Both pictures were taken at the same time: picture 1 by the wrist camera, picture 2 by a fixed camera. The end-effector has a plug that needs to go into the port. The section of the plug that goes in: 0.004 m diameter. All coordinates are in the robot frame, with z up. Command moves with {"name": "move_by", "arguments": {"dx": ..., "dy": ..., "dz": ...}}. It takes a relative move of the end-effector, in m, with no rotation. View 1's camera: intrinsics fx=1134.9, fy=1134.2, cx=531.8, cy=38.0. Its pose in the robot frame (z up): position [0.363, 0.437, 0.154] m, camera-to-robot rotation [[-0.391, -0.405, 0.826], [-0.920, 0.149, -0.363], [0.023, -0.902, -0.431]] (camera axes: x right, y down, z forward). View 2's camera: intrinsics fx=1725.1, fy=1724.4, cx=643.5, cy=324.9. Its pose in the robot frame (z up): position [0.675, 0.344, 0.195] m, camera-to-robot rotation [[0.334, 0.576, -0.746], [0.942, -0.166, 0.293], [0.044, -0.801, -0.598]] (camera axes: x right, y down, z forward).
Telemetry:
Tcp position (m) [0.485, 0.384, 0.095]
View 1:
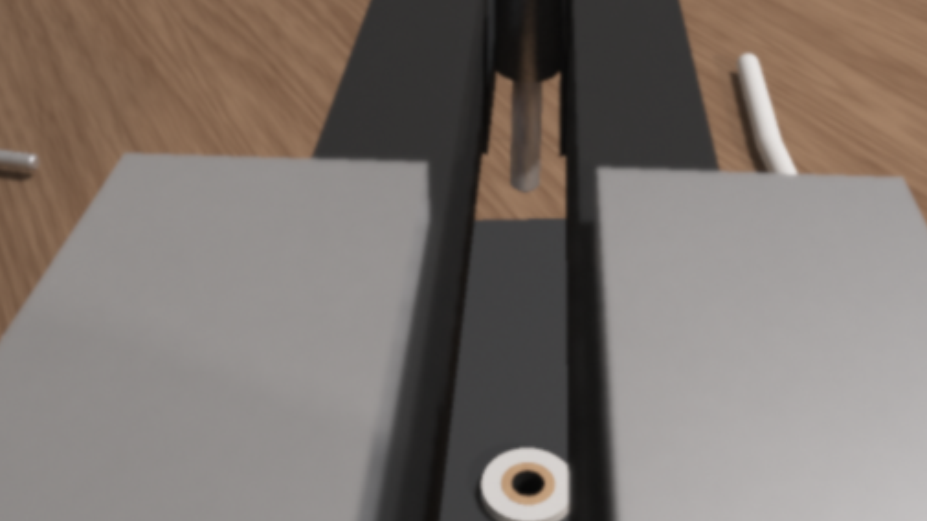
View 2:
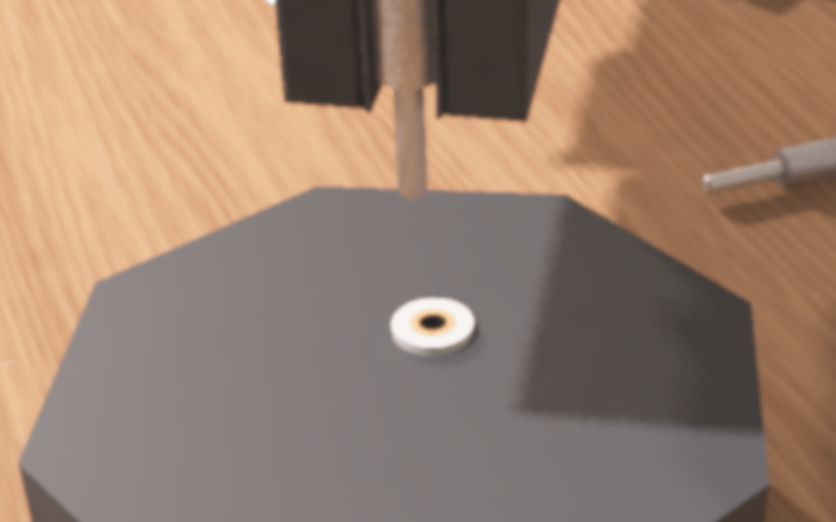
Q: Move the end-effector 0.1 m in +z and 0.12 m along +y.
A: {"name": "move_by", "arguments": {"dx": 0.000, "dy": 0.120, "dz": 0.100}}
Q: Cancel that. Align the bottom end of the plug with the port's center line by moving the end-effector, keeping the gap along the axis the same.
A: {"name": "move_by", "arguments": {"dx": -0.017, "dy": 0.006, "dz": 0.000}}
